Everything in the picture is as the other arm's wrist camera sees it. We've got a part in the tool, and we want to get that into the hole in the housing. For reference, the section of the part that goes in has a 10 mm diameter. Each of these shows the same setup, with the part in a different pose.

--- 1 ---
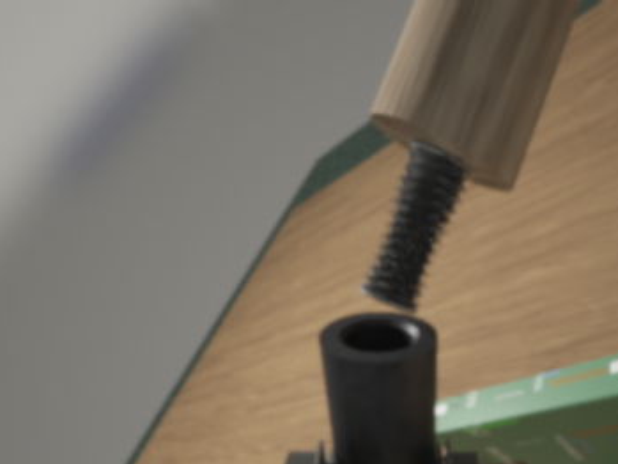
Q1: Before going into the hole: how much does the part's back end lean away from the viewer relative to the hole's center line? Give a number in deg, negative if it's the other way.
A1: 14.8

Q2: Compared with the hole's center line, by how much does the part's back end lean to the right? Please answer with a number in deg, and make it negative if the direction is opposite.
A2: 23.4

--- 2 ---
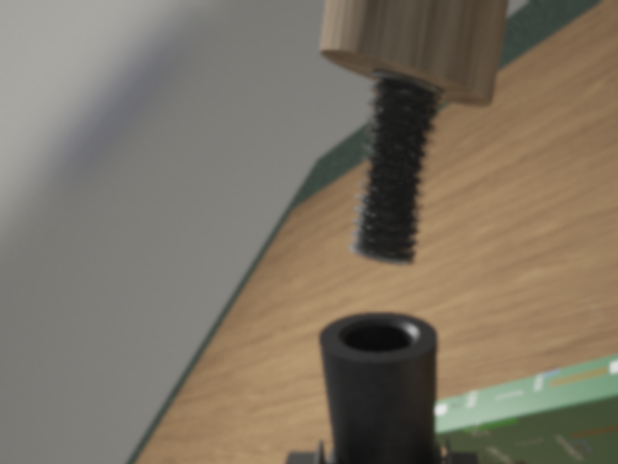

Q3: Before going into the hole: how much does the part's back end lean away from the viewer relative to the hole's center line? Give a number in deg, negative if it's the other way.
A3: 7.4

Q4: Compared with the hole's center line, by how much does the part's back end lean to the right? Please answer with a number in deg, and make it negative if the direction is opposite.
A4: 11.6

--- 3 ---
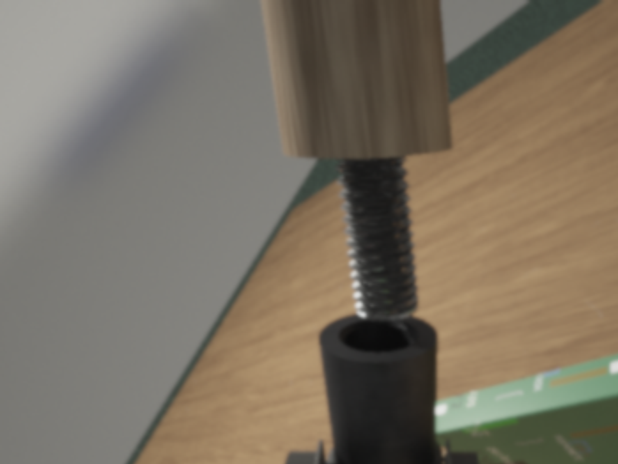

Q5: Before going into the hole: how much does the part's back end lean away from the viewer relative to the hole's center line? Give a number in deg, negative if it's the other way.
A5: 2.4

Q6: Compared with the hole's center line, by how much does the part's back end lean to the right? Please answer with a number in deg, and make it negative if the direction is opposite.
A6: -3.8

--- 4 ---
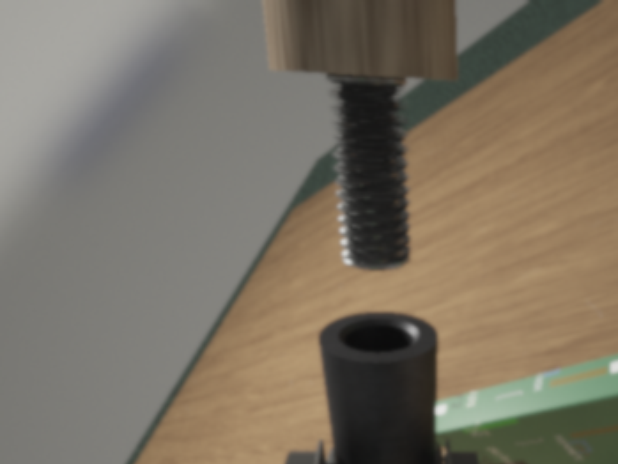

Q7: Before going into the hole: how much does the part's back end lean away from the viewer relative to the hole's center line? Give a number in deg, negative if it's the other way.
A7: 0.7

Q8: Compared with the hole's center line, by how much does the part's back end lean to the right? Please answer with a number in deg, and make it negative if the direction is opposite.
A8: -0.3

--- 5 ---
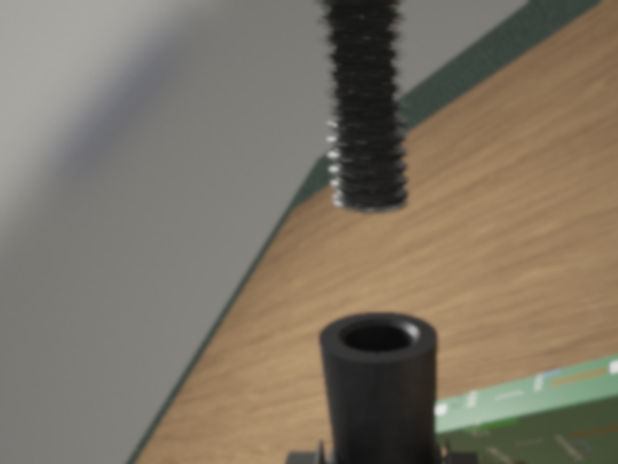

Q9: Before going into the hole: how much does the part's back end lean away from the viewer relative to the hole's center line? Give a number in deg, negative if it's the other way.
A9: 0.0

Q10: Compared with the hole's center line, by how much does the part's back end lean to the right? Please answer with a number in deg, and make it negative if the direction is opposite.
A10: 0.0

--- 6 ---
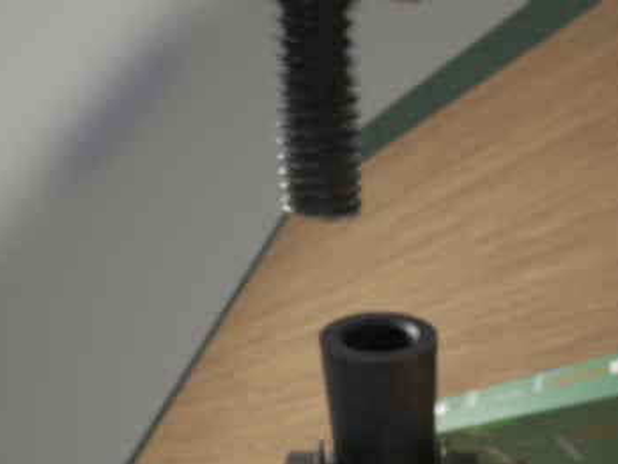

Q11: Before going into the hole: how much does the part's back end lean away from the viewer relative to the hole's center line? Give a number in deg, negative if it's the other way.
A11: -2.3

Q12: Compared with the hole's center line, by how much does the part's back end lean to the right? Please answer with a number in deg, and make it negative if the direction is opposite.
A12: 4.2

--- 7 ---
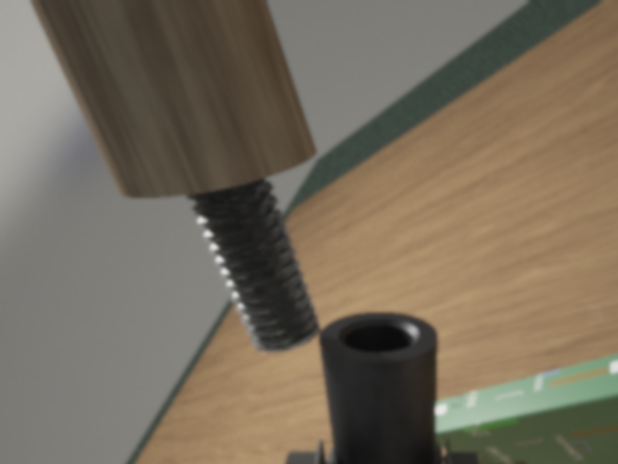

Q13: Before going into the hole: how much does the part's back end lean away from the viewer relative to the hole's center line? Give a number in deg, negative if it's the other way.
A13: -2.0

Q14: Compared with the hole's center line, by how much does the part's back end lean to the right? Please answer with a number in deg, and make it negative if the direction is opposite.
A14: -10.3

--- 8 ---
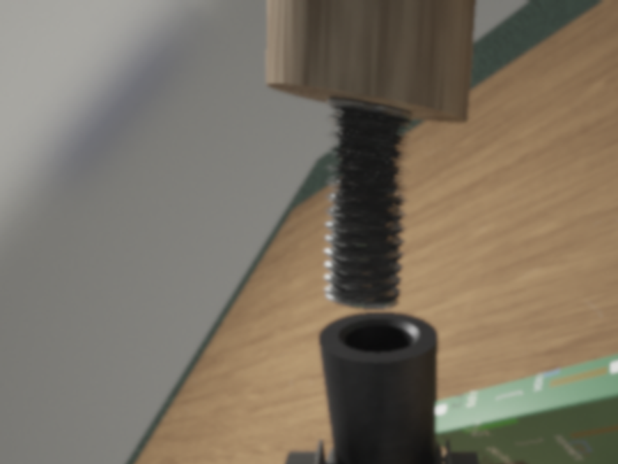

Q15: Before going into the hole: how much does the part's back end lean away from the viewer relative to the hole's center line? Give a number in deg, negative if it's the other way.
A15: 6.9

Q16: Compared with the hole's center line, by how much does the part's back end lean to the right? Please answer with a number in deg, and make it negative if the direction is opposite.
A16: 6.5
